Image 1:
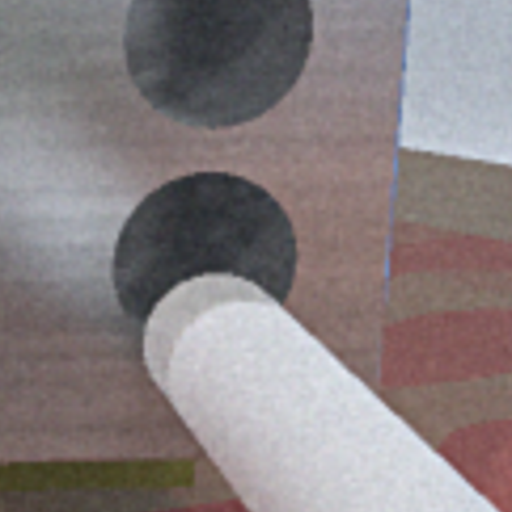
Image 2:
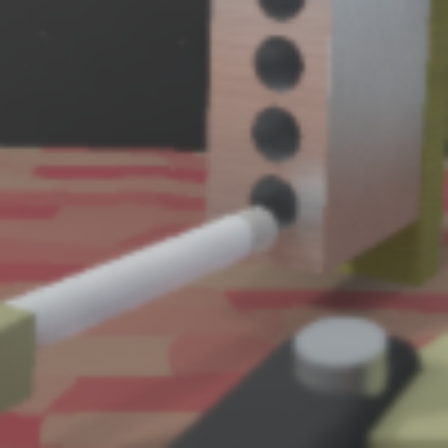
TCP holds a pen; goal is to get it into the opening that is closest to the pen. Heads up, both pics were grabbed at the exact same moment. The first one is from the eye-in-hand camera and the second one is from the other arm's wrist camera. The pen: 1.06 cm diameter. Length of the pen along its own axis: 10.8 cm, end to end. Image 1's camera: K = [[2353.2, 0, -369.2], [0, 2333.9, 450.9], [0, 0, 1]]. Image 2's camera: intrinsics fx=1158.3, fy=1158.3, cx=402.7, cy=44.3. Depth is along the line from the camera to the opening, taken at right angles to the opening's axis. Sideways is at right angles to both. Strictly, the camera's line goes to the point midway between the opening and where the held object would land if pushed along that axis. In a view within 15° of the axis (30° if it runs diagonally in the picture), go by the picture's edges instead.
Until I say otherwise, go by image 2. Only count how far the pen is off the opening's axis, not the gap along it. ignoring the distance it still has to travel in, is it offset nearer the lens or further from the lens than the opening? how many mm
further from the lens, 2.9 mm
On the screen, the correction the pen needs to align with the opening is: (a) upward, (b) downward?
(a) upward
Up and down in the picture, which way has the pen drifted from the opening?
Down
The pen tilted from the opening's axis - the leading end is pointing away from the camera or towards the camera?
towards
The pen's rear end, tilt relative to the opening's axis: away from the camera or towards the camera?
away
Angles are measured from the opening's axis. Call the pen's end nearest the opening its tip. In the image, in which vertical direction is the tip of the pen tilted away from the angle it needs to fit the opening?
Down
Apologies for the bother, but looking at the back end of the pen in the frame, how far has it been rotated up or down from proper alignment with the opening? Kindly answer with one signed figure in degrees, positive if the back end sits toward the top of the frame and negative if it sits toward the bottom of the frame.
+2°
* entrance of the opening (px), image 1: [204, 263]
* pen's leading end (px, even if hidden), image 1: [211, 338]
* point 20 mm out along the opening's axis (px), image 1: [277, 321]
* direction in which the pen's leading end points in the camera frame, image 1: [0.03, -0.28, 0.96]
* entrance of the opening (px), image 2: [273, 203]
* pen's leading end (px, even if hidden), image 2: [261, 227]
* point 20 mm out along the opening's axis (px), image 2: [229, 223]
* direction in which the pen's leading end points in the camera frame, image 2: [0.46, -0.10, 0.88]
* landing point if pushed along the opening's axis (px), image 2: [271, 222]
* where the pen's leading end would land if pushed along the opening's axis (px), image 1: [195, 324]
